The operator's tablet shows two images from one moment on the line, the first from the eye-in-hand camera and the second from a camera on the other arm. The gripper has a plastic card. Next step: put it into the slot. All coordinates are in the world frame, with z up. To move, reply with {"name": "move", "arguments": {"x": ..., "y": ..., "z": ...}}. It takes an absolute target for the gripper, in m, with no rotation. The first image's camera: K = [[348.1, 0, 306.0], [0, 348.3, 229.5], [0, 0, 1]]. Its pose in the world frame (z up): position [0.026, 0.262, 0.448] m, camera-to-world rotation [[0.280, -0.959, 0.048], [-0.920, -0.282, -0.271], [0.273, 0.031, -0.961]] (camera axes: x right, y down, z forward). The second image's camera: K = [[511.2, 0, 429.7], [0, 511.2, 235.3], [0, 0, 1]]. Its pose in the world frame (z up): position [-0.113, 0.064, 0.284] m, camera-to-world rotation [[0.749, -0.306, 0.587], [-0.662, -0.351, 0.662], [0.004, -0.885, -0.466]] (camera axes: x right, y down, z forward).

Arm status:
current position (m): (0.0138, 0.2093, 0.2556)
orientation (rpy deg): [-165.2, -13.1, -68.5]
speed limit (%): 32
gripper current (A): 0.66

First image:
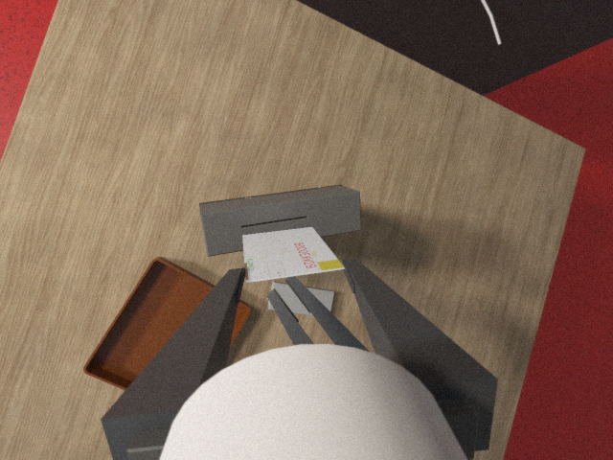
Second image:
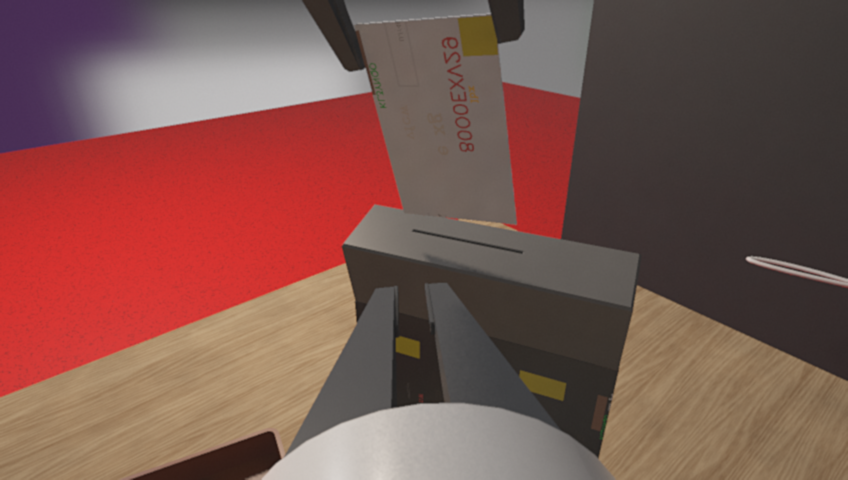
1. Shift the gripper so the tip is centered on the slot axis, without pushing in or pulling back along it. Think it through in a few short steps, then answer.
Now at (0.0138, 0.2093, 0.2556)
Move by (0.0040, -0.0001, 0.0008)
x: 0.0138 + 0.0040 = 0.0178
y: 0.2093 - 0.0001 = 0.2092
z: 0.2556 + 0.0008 = 0.2564
Answer: {"name": "move", "arguments": {"x": 0.0178, "y": 0.2092, "z": 0.2564}}
